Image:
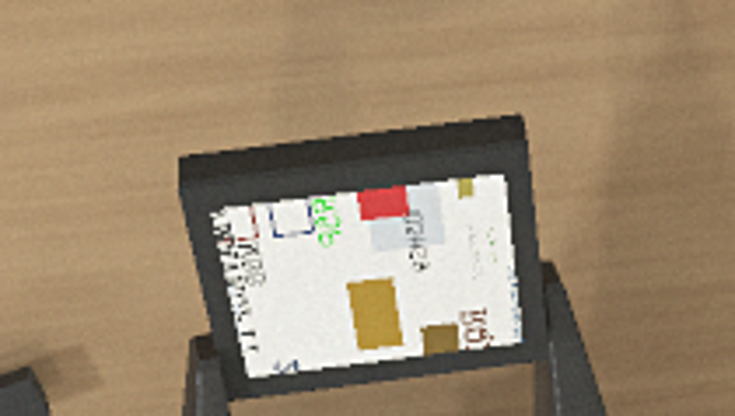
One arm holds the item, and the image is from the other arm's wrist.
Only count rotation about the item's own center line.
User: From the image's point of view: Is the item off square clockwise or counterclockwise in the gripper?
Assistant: Clockwise
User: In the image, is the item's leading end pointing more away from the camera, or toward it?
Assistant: Toward
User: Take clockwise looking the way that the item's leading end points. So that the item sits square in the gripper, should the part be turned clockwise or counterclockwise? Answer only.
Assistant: Clockwise
